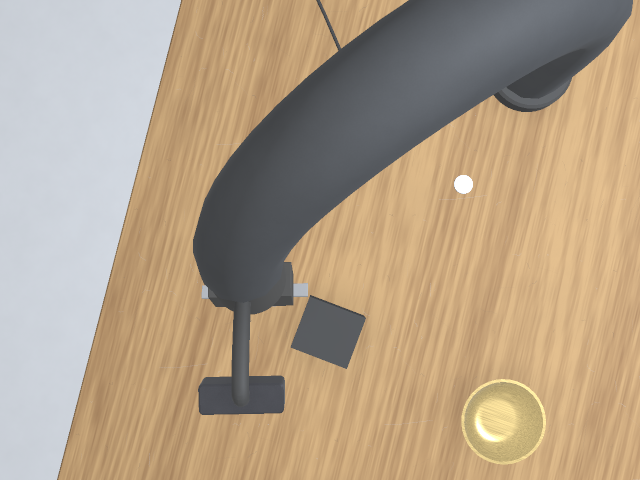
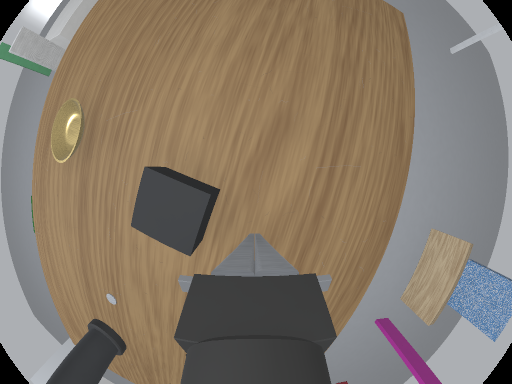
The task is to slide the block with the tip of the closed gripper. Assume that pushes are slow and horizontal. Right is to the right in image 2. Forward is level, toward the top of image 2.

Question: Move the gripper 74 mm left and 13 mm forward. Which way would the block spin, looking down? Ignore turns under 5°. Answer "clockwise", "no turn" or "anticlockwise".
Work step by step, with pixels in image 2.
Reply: The push goes from (254, 235) to (179, 220).
In image 2, it goes mostly left.
The center of mass is at (175, 207). Projected to the push's height, it's at (180, 204).
The push's line passes below the center of mass.
Pushing left, below the center of mass, turns it clockwise.
Answer: clockwise
